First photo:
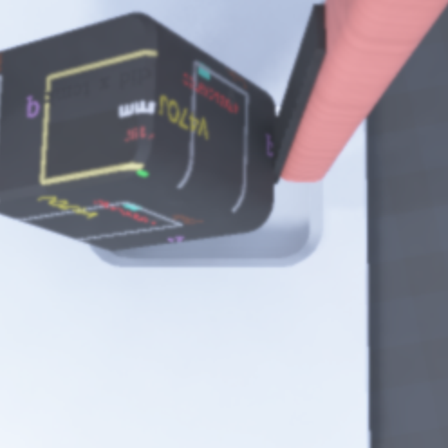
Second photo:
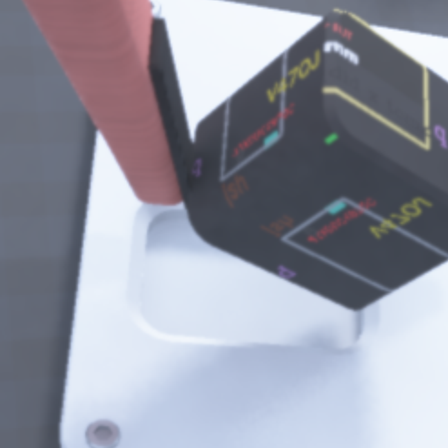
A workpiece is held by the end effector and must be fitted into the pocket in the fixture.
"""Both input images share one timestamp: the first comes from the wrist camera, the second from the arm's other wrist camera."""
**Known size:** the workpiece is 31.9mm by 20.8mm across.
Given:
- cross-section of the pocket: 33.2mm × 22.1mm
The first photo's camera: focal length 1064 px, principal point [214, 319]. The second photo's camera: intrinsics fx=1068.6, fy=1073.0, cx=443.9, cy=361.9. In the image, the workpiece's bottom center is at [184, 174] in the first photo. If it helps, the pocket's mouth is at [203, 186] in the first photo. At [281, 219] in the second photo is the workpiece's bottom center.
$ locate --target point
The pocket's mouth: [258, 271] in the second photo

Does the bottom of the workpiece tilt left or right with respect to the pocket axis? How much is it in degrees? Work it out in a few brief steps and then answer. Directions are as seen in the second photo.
Bottom at [281, 219]
20 mm back along its center line: [377, 155]
If it were straight, that would be at [303, 130]
The difference has a component of 78.2 px right
At about 7.84 px/mm, that's 78.2 / 7.84 = 10.0 mm
Its rear end leans asin(10.0 / 20) = 30° that way, so its bottom points left
So: 30 degrees left

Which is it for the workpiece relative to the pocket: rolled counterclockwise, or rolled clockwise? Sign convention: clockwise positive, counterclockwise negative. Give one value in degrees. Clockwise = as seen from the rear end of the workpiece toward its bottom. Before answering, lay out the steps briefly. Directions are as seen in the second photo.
Across its bottom, its midline runs from [192, 174] to [360, 259]
Matched to the pocket, that would run from [192, 176] to [360, 257]
So it's rolled about 1° clockwise
So: 1

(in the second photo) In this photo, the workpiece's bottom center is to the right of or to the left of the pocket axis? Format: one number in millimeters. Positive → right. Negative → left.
1.6

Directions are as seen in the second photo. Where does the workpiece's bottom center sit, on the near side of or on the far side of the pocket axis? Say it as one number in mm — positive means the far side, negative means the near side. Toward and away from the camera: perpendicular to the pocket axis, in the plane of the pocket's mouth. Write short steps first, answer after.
The second photo: bottom at [281, 219], pocket at [258, 271]
The first photo: bottom at [184, 174], pocket at [203, 186]
Let g be the gap along the axis, d the offset away from the second photo's camera, and s the offset to the right in the second photo
s ≈ 1.6 mm
In the second photo it looks 7.9 mm out along the axis: 0.54 g + 0.84 d - 0.01 s = 7.9
In the first photo it looks 2.3 mm out along the axis: 0.31 g - 0.87 d + 0.39 s = 2.3
Solving: g = 11.4 mm, d = 2.1 mm
So: 2.1

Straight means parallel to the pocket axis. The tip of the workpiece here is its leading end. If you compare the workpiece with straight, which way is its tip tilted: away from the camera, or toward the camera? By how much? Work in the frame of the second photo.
Toward the camera, 5 degrees
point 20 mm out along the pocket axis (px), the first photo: [193, 142]
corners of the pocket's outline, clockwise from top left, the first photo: [100, 120], [310, 118], [310, 255], [96, 255]
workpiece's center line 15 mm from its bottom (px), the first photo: [119, 143]
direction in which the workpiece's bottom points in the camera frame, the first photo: [0.56, 0.16, 0.81]
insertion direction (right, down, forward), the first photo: [0.06, 0.18, 0.98]
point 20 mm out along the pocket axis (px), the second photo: [276, 193]
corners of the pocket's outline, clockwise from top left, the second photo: [149, 197], [365, 223], [367, 345], [137, 325]
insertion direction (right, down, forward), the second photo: [-0.27, 0.45, 0.85]
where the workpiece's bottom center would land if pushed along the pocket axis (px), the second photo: [271, 262]
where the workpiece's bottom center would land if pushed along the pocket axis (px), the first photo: [191, 197]

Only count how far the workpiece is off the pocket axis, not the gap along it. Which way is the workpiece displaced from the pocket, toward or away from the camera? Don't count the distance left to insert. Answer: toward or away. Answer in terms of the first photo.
toward

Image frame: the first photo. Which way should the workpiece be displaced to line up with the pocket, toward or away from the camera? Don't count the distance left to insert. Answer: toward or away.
away
